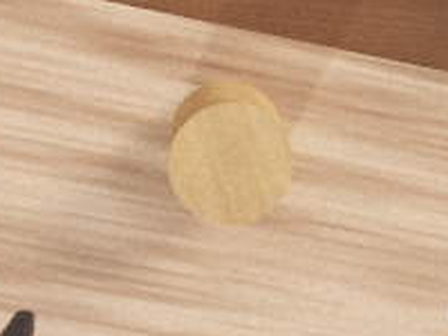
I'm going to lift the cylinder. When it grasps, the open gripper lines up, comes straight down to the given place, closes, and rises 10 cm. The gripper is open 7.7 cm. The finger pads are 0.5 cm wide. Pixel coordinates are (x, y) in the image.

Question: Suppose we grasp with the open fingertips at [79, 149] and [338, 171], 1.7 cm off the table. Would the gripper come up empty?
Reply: No
